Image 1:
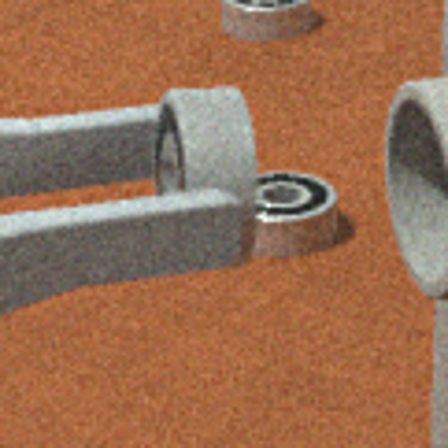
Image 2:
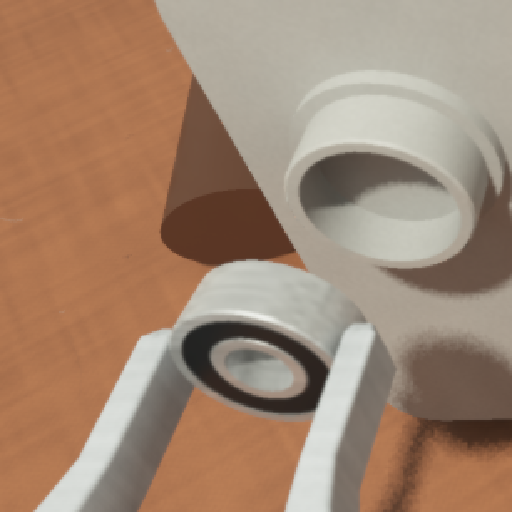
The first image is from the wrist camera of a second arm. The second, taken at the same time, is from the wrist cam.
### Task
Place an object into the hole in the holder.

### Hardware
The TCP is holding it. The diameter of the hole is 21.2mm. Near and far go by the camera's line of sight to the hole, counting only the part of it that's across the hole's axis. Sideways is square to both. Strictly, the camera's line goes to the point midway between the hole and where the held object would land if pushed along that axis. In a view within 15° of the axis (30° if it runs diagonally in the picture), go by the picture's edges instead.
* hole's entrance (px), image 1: (419, 191)
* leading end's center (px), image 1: (237, 177)
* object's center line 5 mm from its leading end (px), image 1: (194, 179)
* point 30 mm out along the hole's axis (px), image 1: (163, 224)
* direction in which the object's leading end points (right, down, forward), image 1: [0.97, -0.04, 0.22]
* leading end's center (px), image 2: (285, 319)
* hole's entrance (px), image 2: (380, 209)
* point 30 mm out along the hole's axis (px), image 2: (313, 397)
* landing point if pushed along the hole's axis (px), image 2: (333, 201)
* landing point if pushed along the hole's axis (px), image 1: (402, 156)

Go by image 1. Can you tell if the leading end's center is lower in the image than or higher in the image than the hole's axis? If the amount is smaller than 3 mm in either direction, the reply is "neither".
higher

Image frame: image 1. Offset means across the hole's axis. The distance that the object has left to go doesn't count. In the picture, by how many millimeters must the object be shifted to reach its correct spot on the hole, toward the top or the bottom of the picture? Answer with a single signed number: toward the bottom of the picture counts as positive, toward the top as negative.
+4.2 mm

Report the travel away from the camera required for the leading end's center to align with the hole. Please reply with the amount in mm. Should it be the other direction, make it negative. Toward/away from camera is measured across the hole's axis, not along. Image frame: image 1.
-4.5

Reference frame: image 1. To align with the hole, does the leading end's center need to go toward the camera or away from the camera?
toward

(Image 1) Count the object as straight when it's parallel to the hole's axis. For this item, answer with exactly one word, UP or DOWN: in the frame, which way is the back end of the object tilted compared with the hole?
UP

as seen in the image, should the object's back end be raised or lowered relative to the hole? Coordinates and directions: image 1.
it should be lowered.
